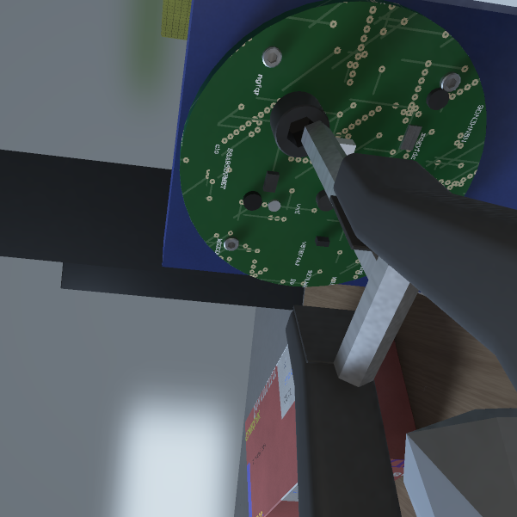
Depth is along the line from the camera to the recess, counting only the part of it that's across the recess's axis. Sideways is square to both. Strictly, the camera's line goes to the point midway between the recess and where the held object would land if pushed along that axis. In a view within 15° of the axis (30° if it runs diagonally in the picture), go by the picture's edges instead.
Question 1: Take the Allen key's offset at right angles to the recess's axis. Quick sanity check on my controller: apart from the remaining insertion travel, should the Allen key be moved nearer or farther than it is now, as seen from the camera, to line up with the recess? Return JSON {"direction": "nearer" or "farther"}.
{"direction": "nearer"}
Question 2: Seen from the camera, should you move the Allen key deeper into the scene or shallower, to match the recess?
Shallower
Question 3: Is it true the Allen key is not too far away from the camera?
No
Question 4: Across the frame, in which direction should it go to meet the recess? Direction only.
left
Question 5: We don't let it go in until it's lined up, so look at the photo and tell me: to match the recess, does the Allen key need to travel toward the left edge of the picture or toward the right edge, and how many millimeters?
Toward the left edge, 3 mm
